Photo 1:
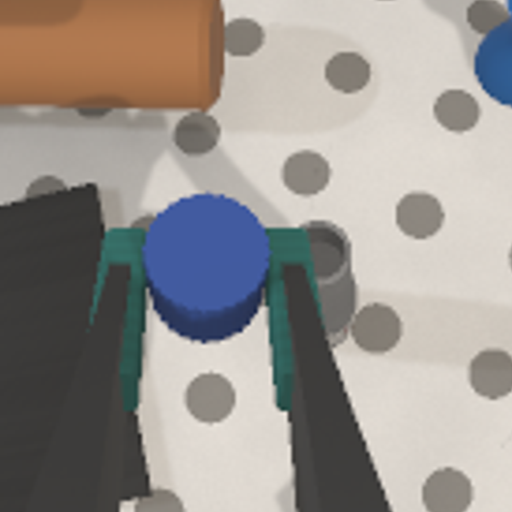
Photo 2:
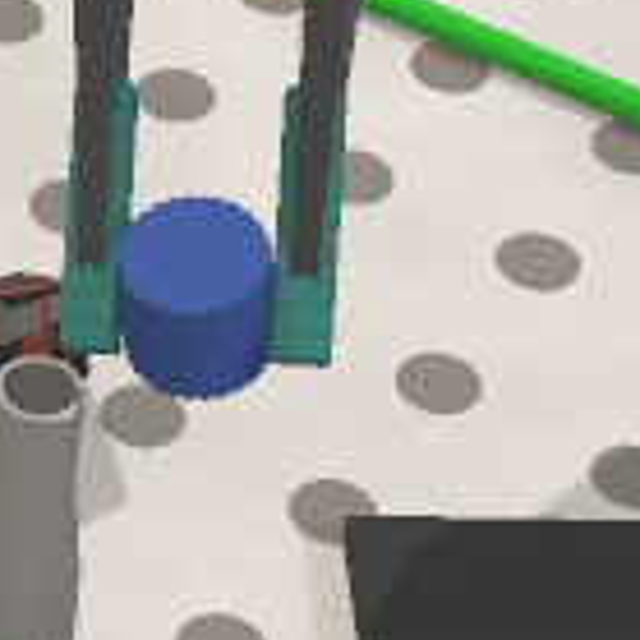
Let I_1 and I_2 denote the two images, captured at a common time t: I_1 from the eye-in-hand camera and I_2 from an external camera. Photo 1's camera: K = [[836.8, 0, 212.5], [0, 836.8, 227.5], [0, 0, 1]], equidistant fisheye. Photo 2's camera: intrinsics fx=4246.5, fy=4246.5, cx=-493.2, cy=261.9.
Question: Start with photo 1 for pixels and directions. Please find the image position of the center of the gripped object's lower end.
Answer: (206, 288)
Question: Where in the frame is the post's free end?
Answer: (318, 252)
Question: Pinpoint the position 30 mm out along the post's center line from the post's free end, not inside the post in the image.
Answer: (316, 187)
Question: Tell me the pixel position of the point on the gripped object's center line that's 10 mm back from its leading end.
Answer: (206, 263)
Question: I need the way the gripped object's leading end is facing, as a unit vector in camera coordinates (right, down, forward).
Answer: [-0.01, 0.40, 0.92]
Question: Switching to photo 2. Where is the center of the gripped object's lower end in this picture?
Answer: (200, 341)
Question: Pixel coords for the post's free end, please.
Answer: (39, 387)
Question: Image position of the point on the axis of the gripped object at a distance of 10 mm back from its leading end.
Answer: (196, 282)
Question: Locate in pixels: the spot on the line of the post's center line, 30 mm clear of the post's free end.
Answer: (62, 186)
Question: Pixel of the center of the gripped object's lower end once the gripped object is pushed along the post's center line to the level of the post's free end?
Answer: (195, 372)
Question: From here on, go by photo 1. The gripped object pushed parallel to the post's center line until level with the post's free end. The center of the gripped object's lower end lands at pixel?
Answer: (211, 295)
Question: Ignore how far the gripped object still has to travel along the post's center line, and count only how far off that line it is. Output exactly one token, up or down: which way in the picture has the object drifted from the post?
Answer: down
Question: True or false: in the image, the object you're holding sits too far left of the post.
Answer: True
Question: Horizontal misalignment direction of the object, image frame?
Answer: left
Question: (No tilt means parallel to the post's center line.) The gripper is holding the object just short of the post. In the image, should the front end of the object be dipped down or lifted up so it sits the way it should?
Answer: up
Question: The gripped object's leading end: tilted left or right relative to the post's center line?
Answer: Left
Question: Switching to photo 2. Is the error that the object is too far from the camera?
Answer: Yes
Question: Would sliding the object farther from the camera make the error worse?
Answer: Yes
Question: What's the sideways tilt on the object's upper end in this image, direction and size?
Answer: Left, 8°
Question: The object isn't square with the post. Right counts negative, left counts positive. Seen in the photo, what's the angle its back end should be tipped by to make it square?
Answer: -8°
